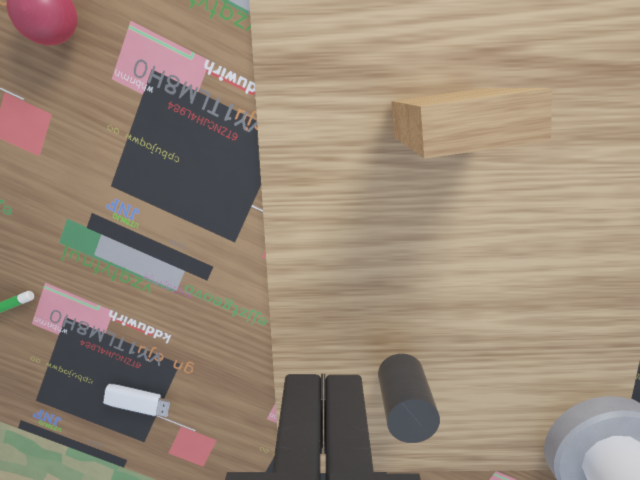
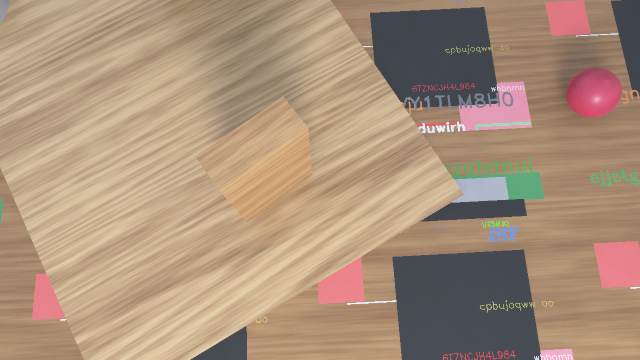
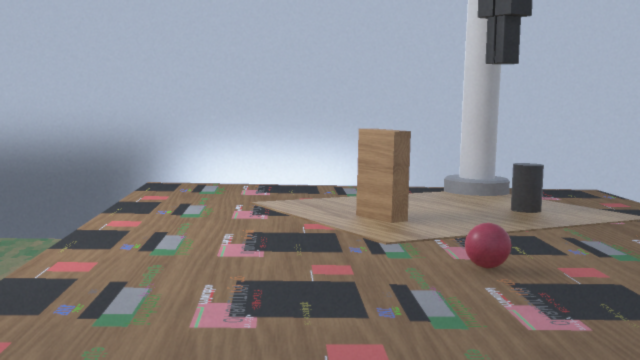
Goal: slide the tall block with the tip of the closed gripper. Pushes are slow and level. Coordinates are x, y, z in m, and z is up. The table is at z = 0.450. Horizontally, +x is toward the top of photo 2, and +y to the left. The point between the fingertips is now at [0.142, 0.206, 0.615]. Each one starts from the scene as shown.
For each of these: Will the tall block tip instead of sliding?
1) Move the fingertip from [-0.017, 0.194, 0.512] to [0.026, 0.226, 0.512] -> Yes.
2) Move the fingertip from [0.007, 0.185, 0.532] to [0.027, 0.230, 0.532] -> Yes.
